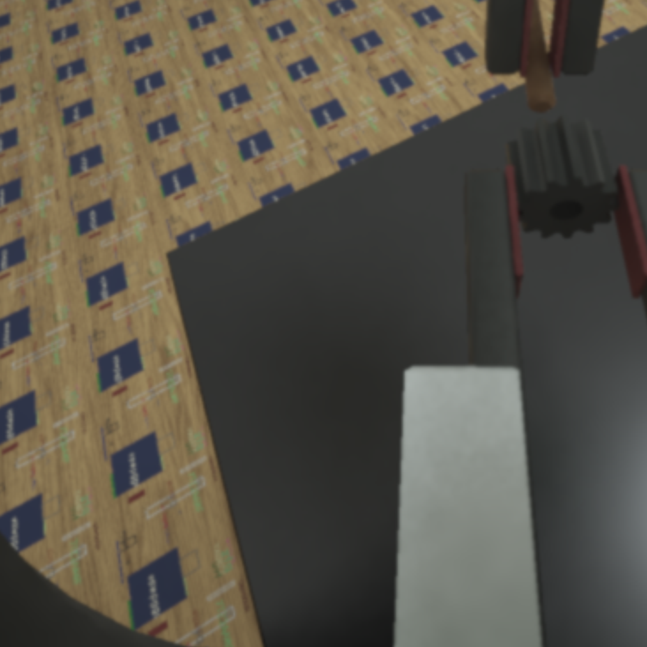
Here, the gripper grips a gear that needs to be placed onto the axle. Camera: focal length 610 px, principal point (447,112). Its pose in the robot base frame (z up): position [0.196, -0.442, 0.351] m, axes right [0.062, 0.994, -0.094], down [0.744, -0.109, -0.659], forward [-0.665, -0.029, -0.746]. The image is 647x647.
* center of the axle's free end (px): (542,107)
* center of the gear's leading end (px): (554,148)
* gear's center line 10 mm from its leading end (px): (561,183)
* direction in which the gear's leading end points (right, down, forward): [-0.03, -0.73, 0.68]
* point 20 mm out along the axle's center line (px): (552,172)
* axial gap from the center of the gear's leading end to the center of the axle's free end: 14.0 mm
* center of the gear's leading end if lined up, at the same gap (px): (549,151)
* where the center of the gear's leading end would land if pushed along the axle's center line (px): (547,104)
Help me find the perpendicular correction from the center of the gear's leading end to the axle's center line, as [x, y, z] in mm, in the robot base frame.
[-0.1, -1.2, -0.9]
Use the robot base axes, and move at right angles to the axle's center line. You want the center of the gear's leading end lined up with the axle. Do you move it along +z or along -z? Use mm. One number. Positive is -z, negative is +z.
0.9
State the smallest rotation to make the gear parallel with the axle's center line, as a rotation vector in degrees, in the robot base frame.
[0, 1, -1]
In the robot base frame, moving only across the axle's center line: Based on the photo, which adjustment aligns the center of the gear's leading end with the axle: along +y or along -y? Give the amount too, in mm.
1.2 mm -y
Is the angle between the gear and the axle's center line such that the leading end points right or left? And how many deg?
2 deg left
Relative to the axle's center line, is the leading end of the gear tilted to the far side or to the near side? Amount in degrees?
1 deg to the far side
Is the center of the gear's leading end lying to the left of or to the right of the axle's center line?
right
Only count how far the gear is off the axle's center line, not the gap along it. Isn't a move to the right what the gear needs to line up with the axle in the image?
No
